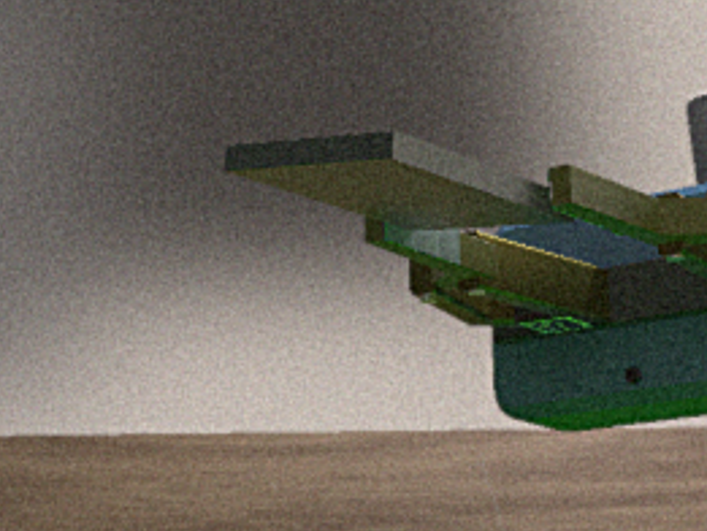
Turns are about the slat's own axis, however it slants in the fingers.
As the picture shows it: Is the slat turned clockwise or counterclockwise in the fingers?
clockwise
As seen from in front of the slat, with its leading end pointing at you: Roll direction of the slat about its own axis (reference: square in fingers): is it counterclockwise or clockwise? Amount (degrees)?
clockwise, 7°
